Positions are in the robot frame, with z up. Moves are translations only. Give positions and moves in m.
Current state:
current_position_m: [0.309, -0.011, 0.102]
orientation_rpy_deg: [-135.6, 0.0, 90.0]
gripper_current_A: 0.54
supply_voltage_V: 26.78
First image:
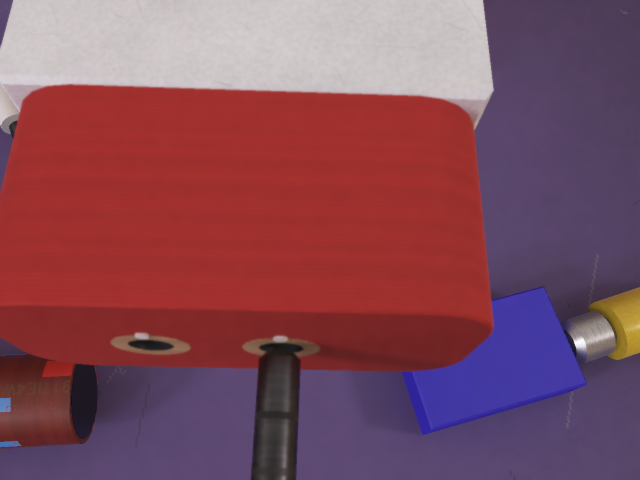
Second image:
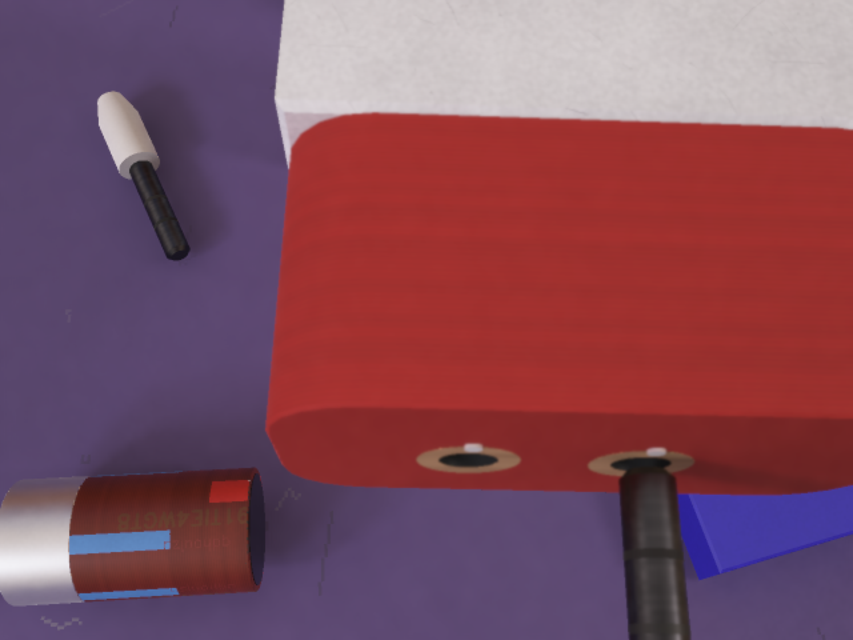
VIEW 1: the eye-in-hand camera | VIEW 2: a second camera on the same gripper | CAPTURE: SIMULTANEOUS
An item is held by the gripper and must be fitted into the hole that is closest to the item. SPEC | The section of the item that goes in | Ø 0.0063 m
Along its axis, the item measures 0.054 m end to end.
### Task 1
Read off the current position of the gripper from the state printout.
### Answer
[0.309, -0.011, 0.102]
